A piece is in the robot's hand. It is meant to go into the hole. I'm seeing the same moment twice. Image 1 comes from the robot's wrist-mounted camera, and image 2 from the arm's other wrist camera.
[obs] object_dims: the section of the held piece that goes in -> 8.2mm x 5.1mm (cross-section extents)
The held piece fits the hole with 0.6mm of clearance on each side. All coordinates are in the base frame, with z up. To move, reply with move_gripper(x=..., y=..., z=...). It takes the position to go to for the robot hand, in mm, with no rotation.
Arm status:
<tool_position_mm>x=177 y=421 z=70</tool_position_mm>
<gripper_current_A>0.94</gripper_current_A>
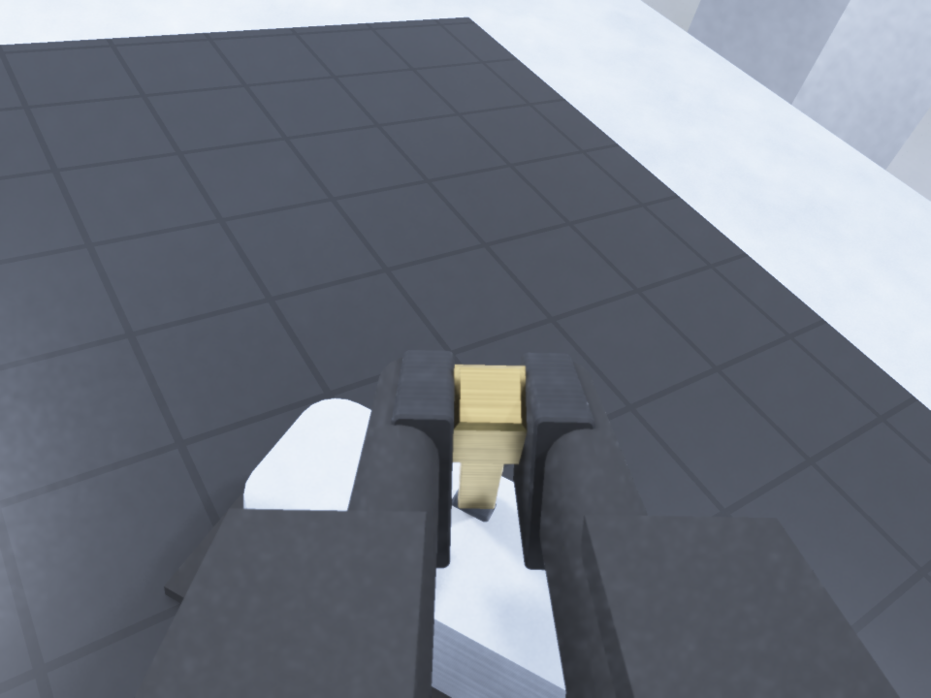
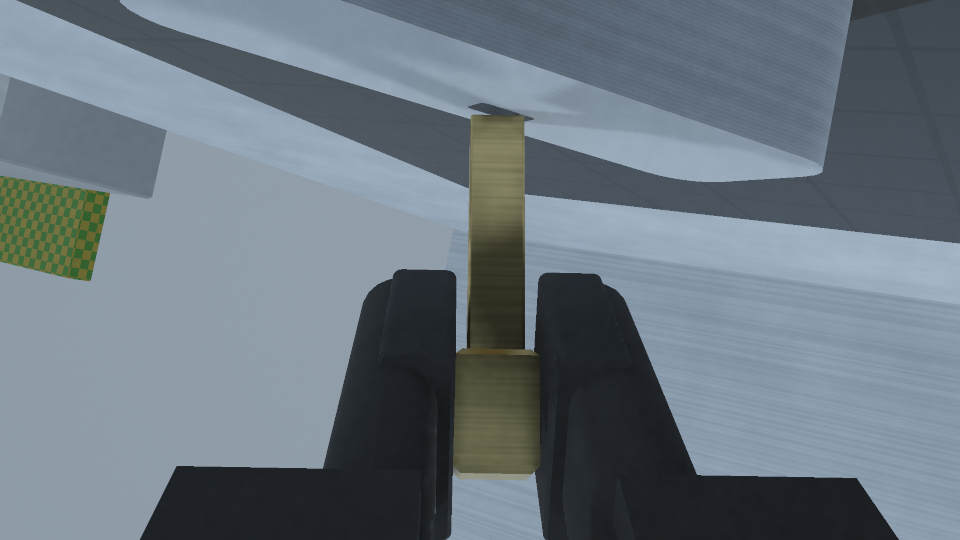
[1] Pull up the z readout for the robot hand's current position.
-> 70
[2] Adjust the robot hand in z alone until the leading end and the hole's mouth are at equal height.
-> move_gripper(x=177, y=421, z=69)
